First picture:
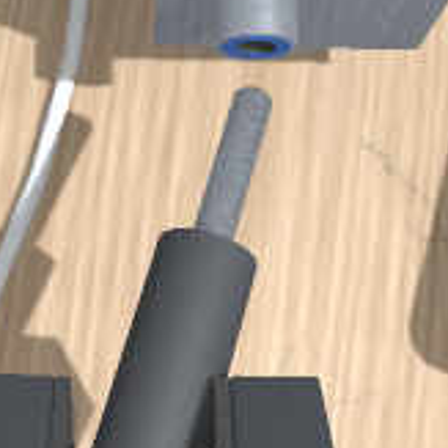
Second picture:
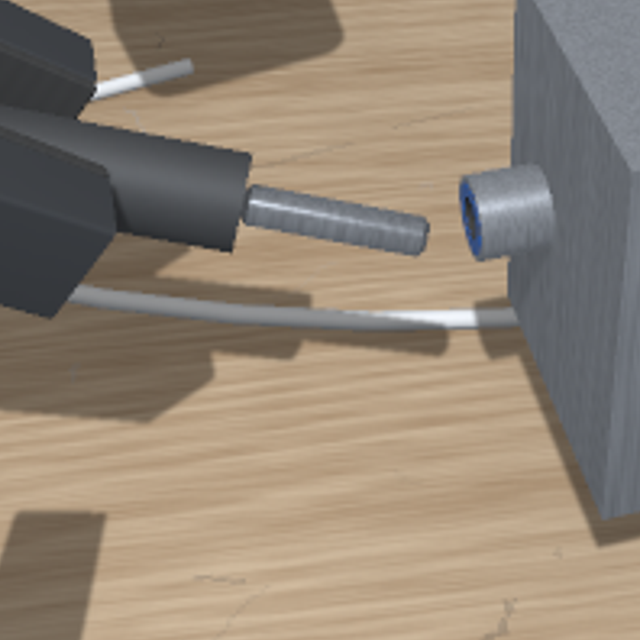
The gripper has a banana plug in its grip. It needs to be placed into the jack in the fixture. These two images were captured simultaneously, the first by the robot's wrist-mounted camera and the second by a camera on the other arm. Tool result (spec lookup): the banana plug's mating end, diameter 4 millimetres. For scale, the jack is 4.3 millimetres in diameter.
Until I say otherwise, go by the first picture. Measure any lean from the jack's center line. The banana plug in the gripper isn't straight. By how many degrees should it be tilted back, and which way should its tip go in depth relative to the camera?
15.2°, tip toward the camera

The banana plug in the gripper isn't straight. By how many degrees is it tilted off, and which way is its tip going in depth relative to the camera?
15.2°, tip away from the camera

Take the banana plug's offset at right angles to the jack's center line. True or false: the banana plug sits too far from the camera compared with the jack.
True

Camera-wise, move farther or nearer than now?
Nearer

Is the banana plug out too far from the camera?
Yes

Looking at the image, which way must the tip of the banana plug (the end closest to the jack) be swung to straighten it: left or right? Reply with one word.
left

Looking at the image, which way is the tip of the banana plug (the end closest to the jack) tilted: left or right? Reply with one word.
right
